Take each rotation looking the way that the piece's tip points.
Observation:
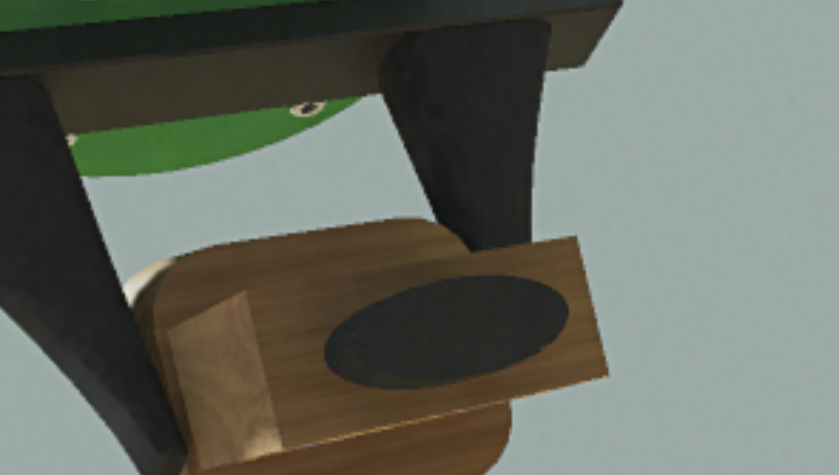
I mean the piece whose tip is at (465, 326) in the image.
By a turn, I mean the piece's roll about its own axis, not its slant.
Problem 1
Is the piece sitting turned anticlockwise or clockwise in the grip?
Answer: anticlockwise

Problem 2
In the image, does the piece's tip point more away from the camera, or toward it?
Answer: toward
